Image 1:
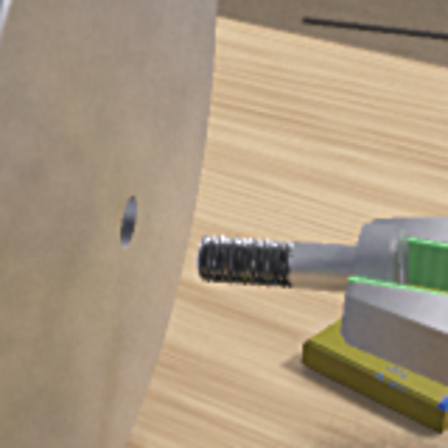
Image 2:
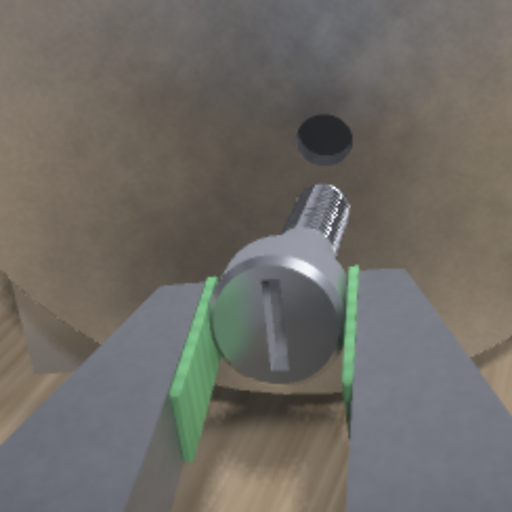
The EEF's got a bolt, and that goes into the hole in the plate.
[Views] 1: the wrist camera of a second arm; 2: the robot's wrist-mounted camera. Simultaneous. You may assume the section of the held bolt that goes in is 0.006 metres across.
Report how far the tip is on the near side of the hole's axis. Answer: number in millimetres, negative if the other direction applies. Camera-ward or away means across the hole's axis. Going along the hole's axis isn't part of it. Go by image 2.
-3.2
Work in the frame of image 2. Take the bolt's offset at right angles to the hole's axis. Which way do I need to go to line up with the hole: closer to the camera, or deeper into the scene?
Closer to the camera.
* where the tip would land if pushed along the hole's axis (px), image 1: (128, 245)
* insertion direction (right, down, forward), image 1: [-0.96, -0.15, 0.24]
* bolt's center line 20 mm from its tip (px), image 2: (286, 297)
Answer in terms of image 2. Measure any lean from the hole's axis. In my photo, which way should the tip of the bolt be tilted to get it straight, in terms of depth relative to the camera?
Toward the camera
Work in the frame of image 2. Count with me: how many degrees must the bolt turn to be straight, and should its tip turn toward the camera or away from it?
8 degrees, toward the camera.
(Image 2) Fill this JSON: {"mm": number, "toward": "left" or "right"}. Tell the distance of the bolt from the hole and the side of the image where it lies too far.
{"mm": 0.9, "toward": "right"}
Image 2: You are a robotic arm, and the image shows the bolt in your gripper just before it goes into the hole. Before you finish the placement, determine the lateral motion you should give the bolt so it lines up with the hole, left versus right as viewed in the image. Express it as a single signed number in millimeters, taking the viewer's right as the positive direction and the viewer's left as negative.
-0.9 mm
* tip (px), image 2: (322, 208)
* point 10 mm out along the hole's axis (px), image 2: (318, 181)
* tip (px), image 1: (203, 258)
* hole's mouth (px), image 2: (324, 140)
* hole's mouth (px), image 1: (128, 222)
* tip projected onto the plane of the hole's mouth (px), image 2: (328, 165)
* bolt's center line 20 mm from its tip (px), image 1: (362, 270)
